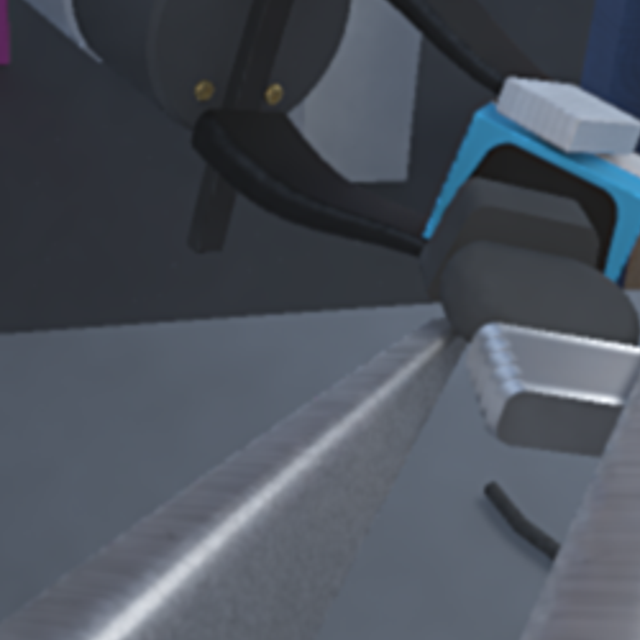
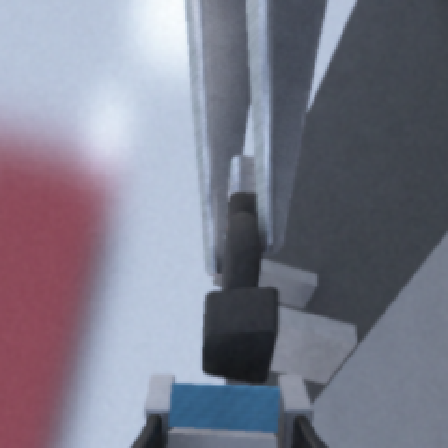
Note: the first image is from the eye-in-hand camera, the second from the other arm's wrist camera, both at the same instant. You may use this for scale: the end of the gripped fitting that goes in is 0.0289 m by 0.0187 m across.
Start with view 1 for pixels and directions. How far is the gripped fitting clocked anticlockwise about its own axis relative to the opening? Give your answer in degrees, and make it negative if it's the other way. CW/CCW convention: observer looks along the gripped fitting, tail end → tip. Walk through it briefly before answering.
Across its tip, its midline runs from (435, 218) to (577, 248)
Matched to the opening, that would run from (437, 212) to (574, 254)
So it's rolled about 5° anticlockwise
=> 5

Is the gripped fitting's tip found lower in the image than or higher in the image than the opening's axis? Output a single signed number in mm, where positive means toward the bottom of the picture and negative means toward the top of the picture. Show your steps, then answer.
Tip at (507, 234), opening at (535, 220)
Gap along the axis ≈ 7.4 mm
Pushed straight in, it lands at (517, 222)
Its miss has a component of 1.9 px toward the bottom of the picture
Scale that way ≈ 5.35 px/mm
Offset = 1.9 / 5.35 = 0.4 mm
=> 0.4

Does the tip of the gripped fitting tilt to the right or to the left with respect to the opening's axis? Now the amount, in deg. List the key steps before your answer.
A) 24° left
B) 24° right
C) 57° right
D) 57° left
Tip at (507, 234)
50 mm back along its center line: (577, 388)
If it were straight, that would be at (418, 340)
The difference has a component of 143.3 px to the right
At about 6.99 px/mm, that's 143.3 / 6.99 = 20.5 mm
Its tail end leans asin(20.5 / 50) = 24° that way, so its tip points to the left
=> A

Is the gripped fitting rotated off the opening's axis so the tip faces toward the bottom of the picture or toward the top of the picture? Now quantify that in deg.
11° up

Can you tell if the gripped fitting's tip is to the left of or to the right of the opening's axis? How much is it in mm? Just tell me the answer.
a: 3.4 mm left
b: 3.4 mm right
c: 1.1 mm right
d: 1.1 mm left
a

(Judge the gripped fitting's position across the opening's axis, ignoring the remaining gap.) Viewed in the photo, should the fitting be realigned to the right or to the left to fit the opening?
Right
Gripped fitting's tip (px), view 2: (237, 358)
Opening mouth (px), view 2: (229, 386)
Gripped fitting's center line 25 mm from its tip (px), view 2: (240, 281)
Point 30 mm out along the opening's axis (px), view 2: (234, 274)
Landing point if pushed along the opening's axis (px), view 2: (236, 386)
